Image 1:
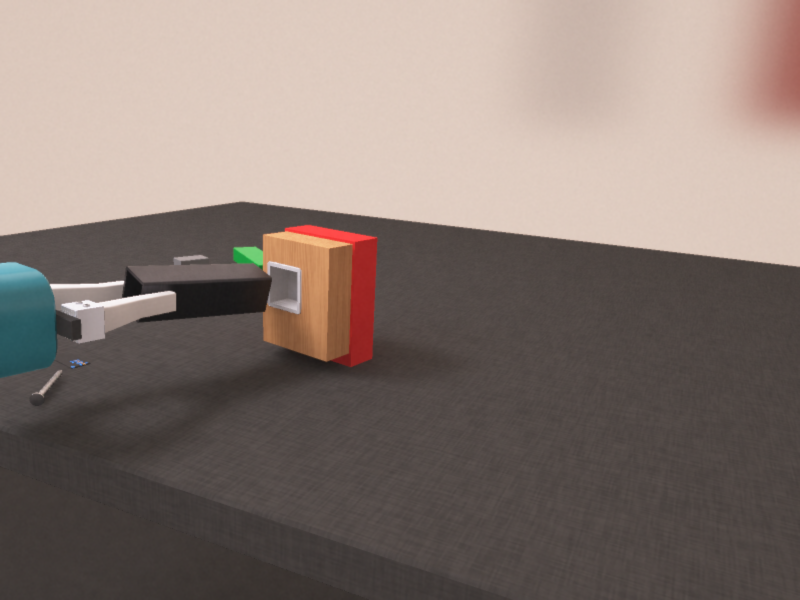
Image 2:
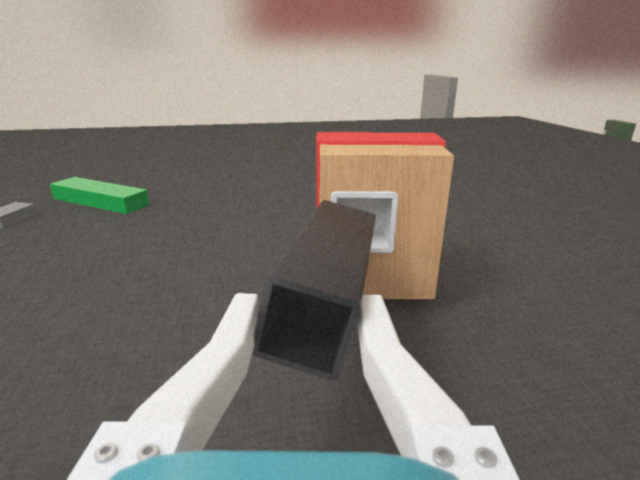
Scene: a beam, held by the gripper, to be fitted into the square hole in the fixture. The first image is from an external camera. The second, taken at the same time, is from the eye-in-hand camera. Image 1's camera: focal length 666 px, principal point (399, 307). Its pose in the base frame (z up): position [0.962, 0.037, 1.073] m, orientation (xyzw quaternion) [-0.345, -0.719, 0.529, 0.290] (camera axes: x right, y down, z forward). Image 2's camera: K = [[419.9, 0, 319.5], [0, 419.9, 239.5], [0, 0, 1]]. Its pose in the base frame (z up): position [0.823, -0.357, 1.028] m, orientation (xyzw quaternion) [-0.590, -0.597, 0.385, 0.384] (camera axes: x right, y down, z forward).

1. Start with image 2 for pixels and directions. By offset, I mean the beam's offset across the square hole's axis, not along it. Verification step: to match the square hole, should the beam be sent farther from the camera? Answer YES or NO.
YES
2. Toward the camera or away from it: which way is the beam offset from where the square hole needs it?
Toward
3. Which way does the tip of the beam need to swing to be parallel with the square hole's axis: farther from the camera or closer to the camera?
closer
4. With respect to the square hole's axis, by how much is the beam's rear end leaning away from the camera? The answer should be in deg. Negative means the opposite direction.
-6.8
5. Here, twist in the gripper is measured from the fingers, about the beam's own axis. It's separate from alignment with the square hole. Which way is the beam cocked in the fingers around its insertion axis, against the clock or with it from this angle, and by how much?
With the clock, 13.5°
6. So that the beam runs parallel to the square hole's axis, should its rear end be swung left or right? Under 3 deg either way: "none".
right
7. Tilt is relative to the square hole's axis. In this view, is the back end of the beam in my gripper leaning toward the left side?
Yes
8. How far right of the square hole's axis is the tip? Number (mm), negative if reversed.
-12.2
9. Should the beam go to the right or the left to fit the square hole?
It should go to the right.
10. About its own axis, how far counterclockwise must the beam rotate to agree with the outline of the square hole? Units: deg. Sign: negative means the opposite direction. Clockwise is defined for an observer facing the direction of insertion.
13.0
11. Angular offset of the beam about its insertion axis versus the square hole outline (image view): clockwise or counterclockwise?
clockwise
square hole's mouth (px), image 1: (283, 287)
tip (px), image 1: (258, 287)
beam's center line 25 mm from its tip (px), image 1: (230, 289)
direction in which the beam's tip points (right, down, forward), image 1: [0.71, -0.07, 0.70]
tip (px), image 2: (342, 232)
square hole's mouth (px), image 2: (363, 223)
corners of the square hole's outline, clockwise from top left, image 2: (336, 197), (392, 197), (388, 248), (335, 248)
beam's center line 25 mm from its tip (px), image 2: (335, 248)
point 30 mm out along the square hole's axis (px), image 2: (368, 246)
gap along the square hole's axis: 14.5 mm
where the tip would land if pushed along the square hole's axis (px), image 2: (341, 222)
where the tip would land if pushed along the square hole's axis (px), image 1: (272, 284)
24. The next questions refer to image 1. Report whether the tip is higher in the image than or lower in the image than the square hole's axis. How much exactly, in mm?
4.5 mm higher
